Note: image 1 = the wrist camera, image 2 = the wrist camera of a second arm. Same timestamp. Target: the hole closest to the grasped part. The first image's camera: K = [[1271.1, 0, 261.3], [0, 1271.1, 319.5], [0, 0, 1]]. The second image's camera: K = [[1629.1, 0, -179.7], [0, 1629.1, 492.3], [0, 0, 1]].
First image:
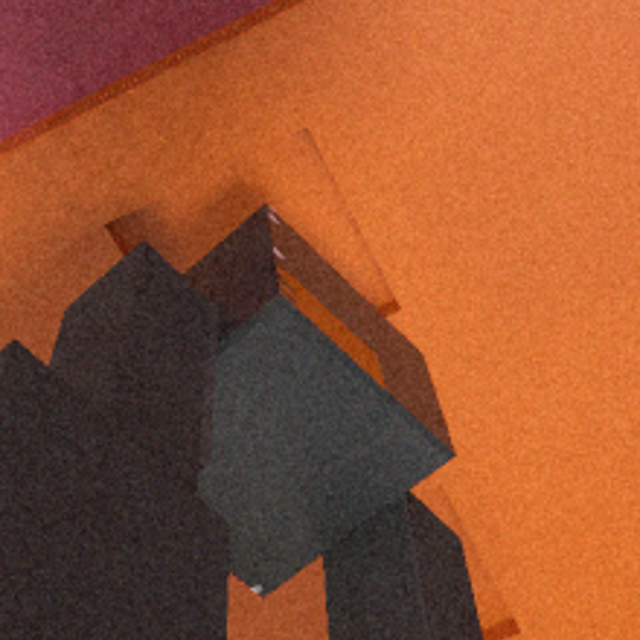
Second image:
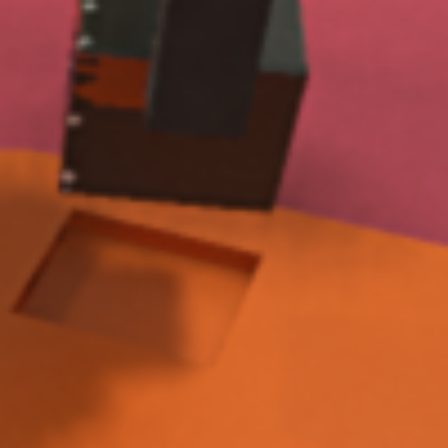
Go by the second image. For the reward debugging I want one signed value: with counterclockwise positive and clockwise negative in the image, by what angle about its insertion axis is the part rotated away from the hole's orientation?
16°
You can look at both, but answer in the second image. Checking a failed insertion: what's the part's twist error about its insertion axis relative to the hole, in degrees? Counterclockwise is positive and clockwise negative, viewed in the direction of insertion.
16°
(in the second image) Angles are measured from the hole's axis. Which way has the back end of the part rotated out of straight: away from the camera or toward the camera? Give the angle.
Toward the camera, 3°
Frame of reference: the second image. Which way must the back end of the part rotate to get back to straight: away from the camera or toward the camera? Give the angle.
Away from the camera, 3°
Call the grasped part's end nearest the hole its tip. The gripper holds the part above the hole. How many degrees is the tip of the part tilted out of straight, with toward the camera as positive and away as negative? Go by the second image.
-3°
